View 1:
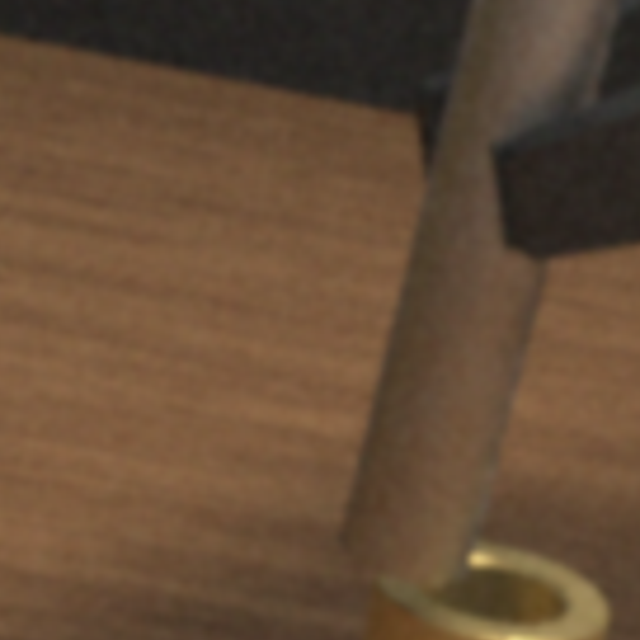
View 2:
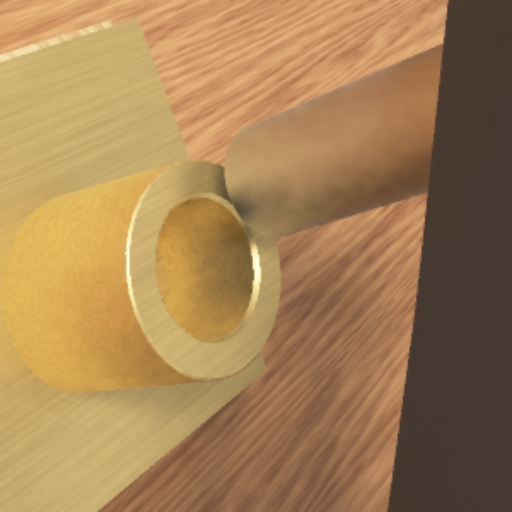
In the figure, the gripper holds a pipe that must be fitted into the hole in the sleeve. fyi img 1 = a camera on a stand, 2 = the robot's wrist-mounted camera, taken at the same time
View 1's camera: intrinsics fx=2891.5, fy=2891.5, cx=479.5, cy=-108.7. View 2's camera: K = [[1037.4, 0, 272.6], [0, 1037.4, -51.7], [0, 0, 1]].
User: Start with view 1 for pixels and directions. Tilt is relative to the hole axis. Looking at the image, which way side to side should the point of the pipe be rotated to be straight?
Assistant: Right
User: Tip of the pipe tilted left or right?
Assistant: Left
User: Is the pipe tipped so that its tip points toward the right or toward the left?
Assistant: Its tip points toward the left.
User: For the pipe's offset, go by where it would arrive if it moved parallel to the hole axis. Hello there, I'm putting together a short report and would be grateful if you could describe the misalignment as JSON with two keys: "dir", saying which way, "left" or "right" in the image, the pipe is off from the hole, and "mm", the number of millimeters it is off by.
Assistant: {"dir": "left", "mm": 15}
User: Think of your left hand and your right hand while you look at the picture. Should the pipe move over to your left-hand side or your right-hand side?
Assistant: It should move over to the right-hand side.
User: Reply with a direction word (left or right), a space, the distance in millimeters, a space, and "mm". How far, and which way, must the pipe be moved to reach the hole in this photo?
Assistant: right 15 mm
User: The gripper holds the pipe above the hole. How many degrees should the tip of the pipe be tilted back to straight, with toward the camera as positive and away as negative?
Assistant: +5°
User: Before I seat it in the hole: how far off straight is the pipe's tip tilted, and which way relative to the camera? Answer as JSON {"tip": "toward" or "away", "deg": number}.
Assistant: {"tip": "away", "deg": 5}
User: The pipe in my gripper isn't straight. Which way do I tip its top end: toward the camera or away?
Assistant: Away from the camera.
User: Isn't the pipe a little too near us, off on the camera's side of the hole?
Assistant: Yes
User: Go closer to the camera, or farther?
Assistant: Farther.
